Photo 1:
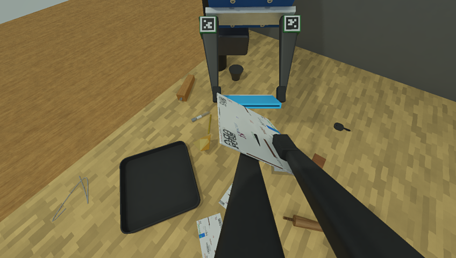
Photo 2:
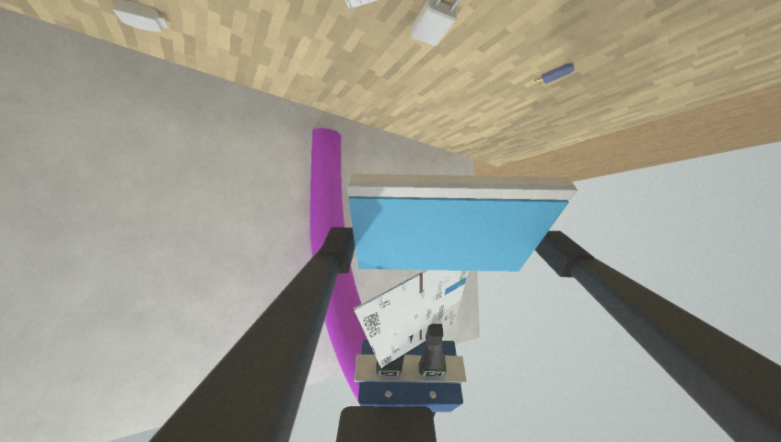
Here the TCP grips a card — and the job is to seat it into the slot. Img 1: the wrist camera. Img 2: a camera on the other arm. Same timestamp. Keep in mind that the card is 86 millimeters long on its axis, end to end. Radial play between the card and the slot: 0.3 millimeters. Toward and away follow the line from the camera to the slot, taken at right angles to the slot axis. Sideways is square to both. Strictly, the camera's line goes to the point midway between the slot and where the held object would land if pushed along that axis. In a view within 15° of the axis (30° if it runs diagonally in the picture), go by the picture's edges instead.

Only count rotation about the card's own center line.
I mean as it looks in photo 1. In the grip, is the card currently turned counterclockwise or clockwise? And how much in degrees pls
Clockwise, 28.9°

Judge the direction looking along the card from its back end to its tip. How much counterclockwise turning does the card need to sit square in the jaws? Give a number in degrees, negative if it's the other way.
28.9

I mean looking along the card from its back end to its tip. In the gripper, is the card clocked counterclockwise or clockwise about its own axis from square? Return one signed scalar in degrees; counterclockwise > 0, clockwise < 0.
-28.9

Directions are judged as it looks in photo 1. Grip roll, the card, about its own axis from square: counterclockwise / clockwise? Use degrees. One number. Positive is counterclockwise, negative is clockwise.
-28.9
